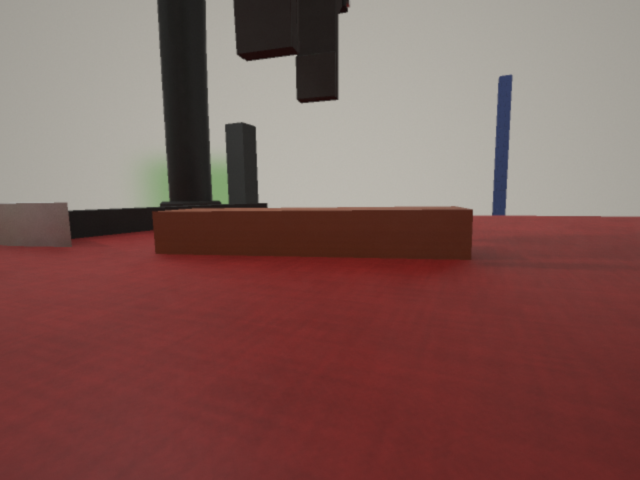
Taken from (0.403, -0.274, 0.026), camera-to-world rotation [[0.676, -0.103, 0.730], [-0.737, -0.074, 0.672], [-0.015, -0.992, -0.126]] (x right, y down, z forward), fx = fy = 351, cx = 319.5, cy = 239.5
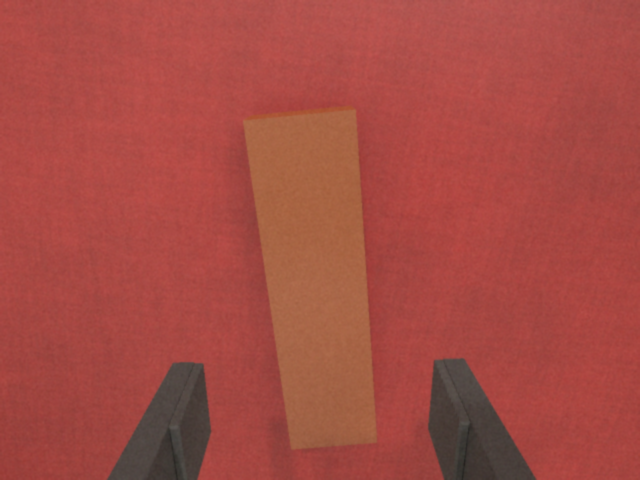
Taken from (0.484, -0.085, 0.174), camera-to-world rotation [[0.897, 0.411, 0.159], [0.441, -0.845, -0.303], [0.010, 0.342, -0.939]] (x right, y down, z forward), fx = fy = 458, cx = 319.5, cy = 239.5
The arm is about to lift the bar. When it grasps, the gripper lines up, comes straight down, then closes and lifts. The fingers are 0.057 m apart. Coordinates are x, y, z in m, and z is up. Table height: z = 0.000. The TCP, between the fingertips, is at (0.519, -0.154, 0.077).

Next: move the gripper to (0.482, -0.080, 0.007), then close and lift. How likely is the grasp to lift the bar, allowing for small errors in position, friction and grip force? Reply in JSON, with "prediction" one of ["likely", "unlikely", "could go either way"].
{"prediction": "unlikely"}
